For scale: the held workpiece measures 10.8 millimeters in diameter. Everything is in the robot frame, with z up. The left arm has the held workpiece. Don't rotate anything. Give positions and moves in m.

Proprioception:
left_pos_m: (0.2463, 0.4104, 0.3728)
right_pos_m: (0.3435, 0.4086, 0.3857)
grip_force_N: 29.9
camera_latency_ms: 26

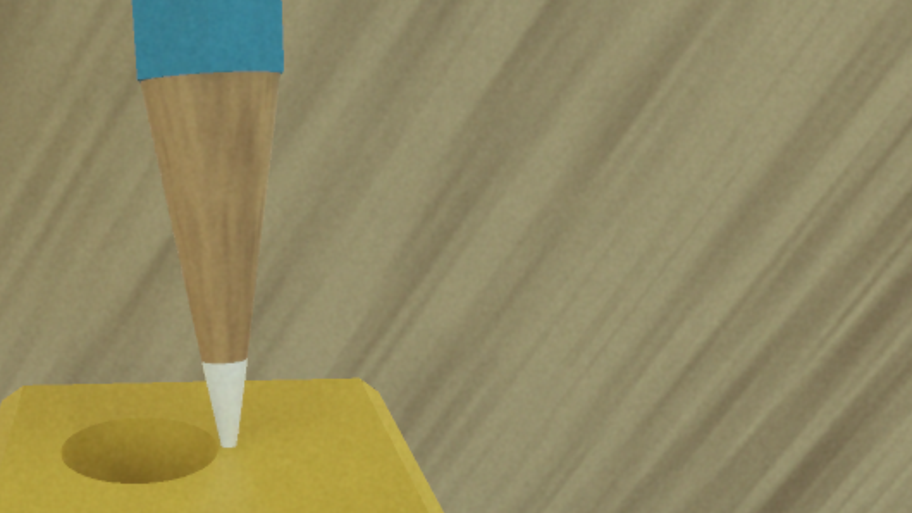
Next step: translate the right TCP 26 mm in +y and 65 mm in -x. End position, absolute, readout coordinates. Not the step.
(0.2785, 0.4346, 0.3857)
